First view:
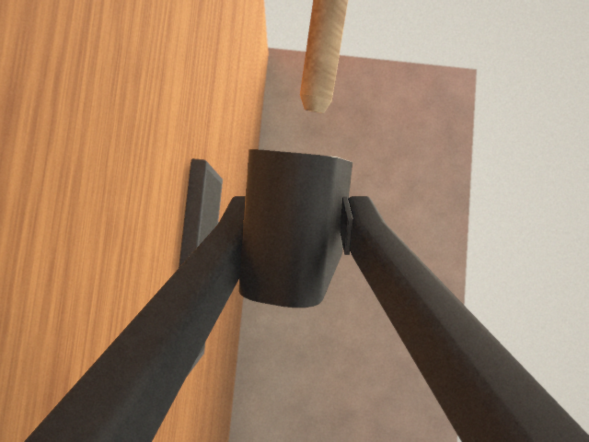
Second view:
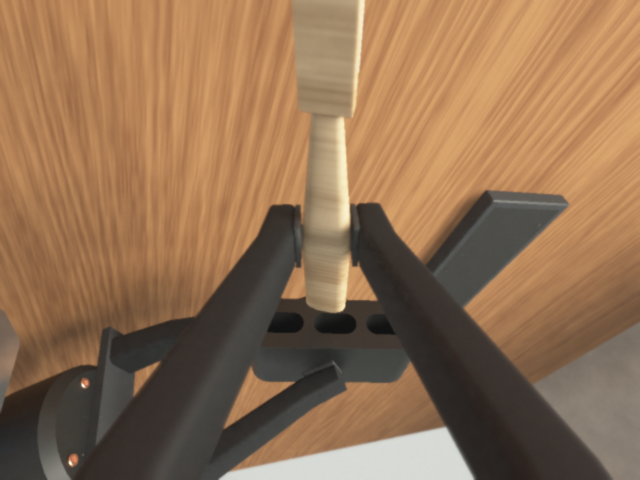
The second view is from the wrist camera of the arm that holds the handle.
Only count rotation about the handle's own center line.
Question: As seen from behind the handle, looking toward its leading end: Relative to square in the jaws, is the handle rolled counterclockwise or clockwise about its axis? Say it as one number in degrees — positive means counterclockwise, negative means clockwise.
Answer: -14

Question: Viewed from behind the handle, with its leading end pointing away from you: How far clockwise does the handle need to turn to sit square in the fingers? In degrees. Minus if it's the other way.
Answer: -14

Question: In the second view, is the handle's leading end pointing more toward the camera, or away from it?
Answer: away
